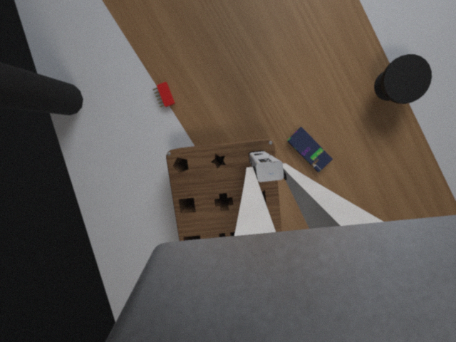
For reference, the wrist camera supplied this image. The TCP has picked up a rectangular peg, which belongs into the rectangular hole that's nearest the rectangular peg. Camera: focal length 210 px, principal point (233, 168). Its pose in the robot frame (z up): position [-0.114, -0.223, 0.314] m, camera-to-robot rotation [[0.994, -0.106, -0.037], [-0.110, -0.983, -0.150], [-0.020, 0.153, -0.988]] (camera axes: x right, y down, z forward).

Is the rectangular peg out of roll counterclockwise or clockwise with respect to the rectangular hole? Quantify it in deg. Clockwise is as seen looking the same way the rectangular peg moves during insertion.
0°
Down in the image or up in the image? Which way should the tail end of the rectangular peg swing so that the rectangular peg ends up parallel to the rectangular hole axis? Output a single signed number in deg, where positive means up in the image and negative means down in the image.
0
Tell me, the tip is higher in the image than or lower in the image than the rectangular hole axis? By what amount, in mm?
0 mm
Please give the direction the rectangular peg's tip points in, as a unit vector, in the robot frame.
[0.00, 0.00, -1.00]
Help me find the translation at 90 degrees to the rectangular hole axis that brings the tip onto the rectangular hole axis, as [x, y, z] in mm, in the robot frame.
[0.0, 0.0, 0.0]
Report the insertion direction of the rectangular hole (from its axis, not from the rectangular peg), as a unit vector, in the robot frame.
[0.00, 0.00, -1.00]
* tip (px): (257, 157)
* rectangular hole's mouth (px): (257, 157)
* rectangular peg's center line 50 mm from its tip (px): (262, 162)
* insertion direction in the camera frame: [0.02, -0.15, 0.99]
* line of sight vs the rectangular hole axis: 8°
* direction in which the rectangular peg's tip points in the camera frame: [0.02, -0.15, 0.99]
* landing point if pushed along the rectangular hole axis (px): (257, 157)
